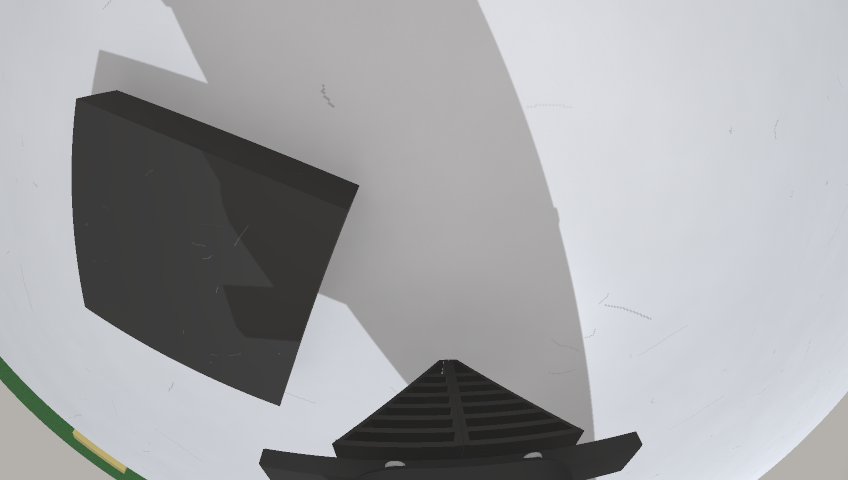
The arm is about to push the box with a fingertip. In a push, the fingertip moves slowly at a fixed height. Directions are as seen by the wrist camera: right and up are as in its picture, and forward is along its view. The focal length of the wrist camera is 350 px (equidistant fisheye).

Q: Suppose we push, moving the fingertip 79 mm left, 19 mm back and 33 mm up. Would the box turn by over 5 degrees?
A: No

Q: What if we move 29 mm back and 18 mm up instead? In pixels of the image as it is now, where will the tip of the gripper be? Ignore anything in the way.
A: (455, 342)
